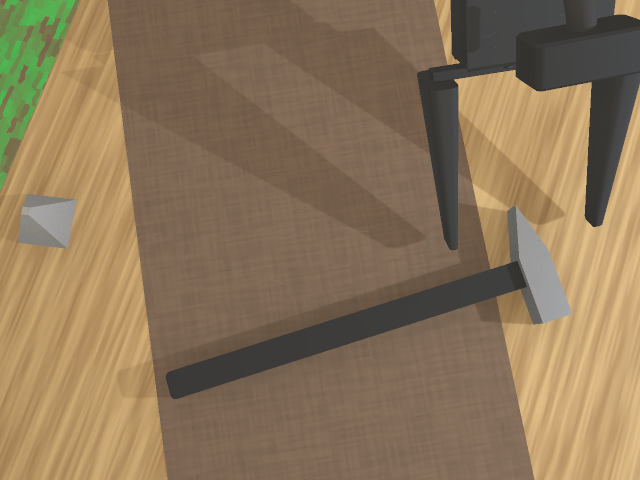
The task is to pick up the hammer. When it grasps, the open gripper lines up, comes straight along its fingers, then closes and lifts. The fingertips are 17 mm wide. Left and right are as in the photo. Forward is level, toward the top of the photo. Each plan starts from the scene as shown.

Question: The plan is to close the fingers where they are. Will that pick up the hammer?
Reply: Yes.

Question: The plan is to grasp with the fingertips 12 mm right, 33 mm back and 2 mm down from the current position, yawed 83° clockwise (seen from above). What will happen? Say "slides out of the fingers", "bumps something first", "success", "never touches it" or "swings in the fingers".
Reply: bumps something first

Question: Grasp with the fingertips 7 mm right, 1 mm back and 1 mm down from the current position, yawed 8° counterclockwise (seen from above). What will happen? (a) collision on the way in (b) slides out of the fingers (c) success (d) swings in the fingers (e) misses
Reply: c
